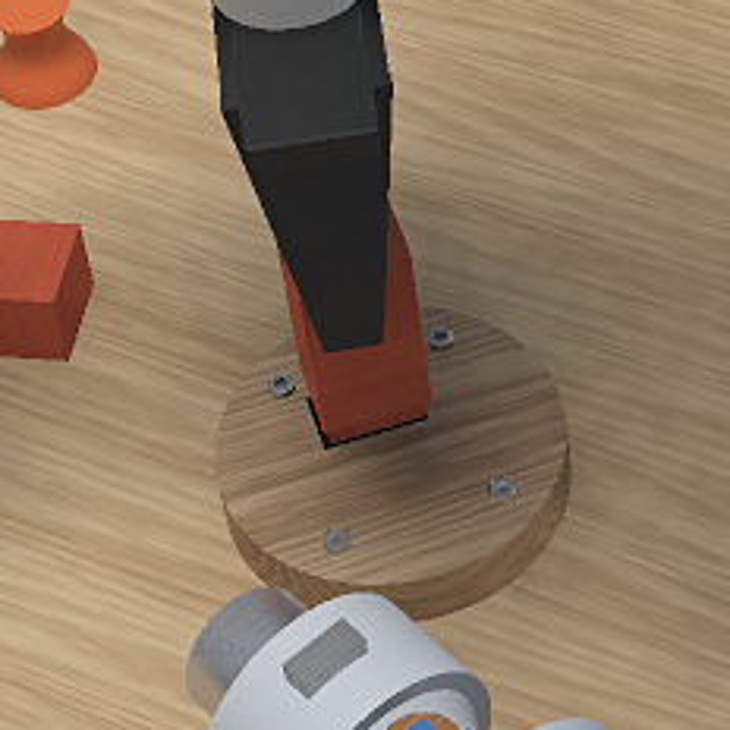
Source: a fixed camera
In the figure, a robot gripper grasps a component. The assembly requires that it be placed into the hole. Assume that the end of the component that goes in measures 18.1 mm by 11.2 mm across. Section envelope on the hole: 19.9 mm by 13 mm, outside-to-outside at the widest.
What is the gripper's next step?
It's lined up and straight, so slide it straight in.

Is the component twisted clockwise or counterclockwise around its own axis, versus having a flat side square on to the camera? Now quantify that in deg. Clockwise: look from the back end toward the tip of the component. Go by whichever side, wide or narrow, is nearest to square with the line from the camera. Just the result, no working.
counterclockwise, 9°

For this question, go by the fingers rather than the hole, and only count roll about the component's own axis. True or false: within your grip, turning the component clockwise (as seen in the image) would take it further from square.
False

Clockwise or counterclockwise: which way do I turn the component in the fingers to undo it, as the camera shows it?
clockwise
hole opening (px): [366, 408]
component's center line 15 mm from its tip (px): [360, 355]
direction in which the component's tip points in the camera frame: [0.09, 0.73, 0.68]
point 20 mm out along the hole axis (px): [354, 337]
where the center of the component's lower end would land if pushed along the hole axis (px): [369, 409]
